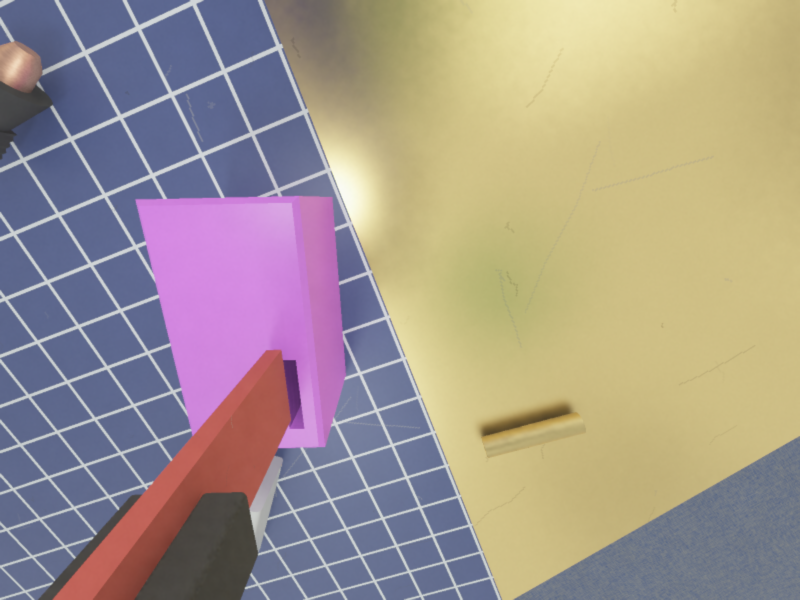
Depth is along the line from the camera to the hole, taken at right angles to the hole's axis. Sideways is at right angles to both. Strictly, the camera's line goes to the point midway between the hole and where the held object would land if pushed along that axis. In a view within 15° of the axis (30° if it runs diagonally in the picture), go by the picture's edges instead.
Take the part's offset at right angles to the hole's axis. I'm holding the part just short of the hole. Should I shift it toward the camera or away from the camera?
I should shift it away from the camera.
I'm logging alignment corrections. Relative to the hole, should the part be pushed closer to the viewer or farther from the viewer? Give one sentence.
It should be pushed farther from the viewer.
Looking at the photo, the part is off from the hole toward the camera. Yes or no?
Yes
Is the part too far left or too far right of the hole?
left
